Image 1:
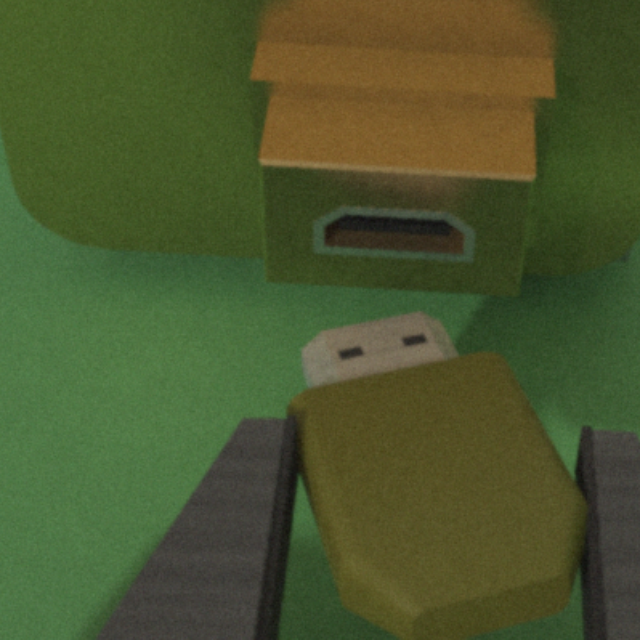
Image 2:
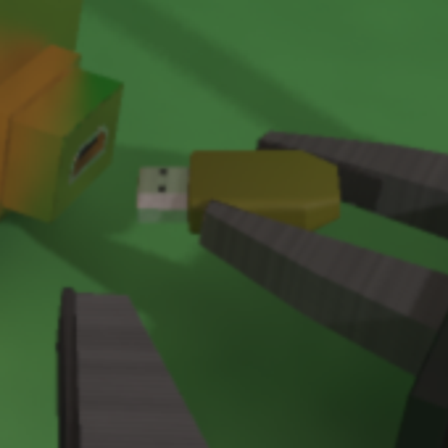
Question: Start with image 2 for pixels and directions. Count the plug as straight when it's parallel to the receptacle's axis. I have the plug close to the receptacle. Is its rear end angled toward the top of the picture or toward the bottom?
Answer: Top
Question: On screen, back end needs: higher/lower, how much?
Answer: Lower, 19°
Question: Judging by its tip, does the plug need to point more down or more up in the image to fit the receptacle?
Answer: up
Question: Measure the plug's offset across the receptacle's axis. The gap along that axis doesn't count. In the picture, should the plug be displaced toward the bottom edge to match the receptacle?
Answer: No
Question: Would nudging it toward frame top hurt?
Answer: No
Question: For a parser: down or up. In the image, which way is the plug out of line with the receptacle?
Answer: down
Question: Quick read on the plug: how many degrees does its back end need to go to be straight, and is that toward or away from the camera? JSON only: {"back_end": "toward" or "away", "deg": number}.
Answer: {"back_end": "toward", "deg": 11}
